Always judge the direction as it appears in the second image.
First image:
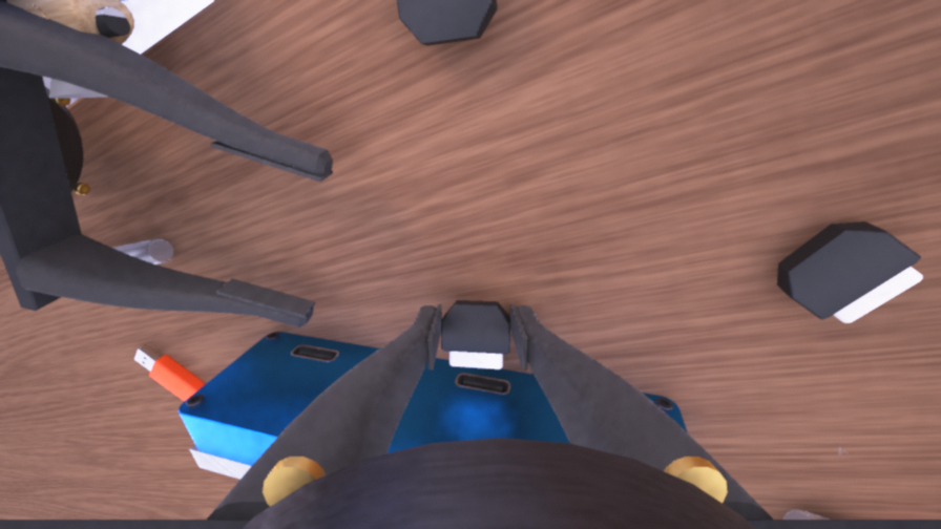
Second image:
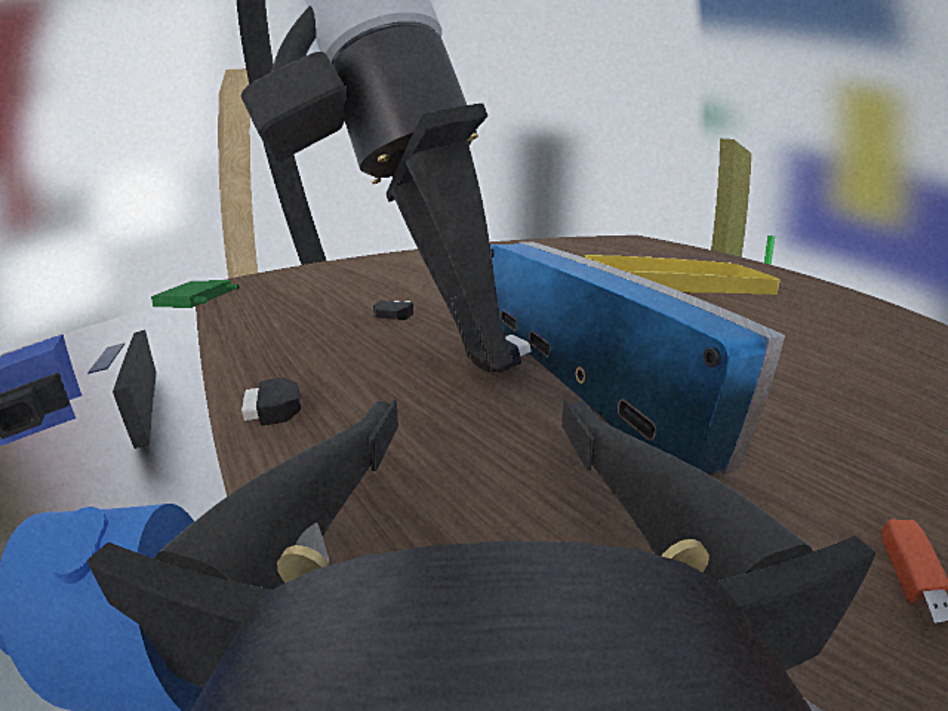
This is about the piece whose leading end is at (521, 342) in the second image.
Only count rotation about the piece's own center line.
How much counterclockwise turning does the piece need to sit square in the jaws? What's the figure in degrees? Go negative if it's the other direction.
+7
